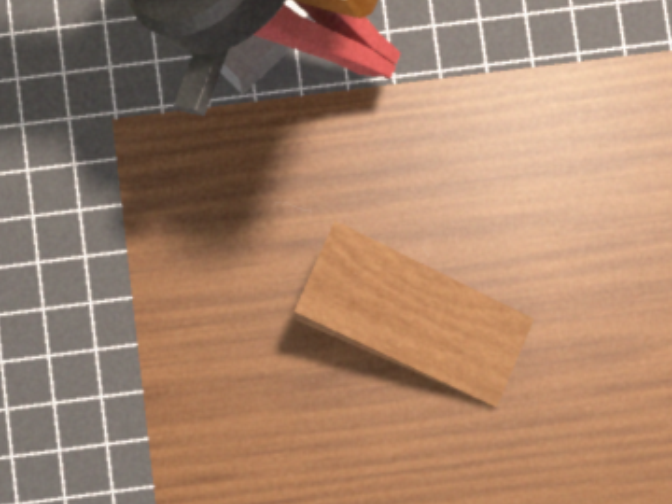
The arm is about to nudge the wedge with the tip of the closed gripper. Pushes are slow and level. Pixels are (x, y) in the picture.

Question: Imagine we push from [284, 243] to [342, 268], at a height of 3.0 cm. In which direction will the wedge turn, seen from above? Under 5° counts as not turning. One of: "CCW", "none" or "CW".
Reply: none
